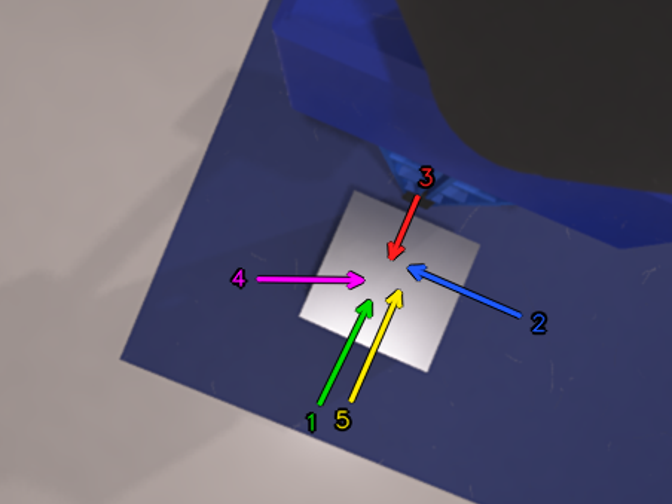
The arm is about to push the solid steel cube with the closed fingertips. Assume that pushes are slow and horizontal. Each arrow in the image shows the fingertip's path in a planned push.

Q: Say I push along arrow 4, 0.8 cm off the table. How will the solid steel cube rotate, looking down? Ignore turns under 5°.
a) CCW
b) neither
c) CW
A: b
